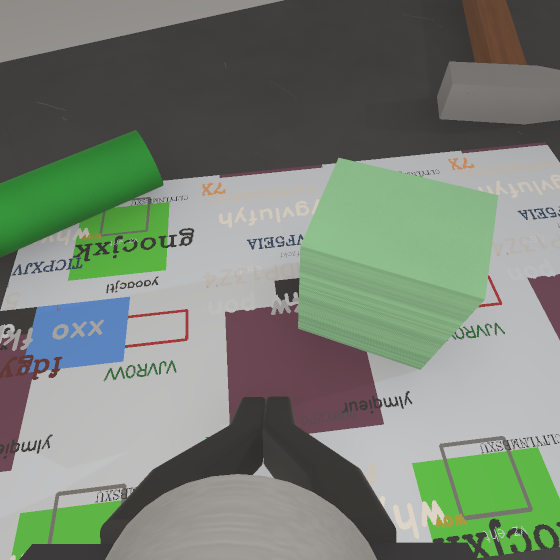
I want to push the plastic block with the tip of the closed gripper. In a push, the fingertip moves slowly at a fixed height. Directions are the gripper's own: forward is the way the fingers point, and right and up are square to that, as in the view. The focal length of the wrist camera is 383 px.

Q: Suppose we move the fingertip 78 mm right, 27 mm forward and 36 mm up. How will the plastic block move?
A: It slides, and turns counterclockwise by about 40° (seen from above).
